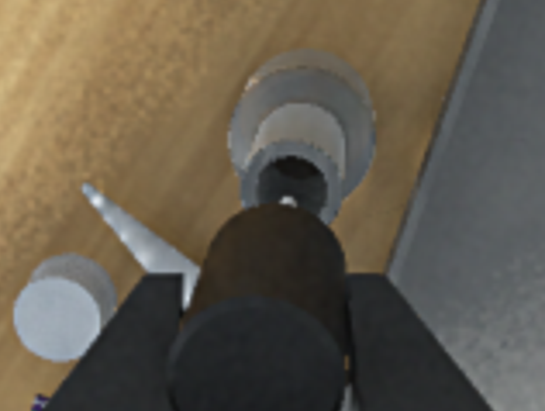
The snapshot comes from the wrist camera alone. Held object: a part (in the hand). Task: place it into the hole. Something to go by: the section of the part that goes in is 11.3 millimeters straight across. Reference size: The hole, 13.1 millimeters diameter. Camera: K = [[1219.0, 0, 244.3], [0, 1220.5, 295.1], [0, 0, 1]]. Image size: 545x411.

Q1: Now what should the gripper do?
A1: Shift the part 0.7 mm toward the bottom of the picture. Then push it straight in.
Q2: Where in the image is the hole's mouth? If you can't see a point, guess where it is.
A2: (291, 191)
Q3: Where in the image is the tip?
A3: (288, 203)
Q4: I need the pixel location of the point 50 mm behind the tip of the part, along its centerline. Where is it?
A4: (270, 298)
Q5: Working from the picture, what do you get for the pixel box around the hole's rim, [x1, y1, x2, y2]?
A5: [254, 155, 327, 226]
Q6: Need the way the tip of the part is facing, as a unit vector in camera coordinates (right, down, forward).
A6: [0.08, -0.32, 0.94]
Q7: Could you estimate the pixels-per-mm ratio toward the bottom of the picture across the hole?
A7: 5.5
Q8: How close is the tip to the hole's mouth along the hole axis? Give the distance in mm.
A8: Can't tell exactly from nearly end-on: roughly 0 to 19 mm. A look from the side would settle it.
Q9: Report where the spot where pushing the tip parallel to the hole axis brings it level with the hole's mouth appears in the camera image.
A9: (291, 187)
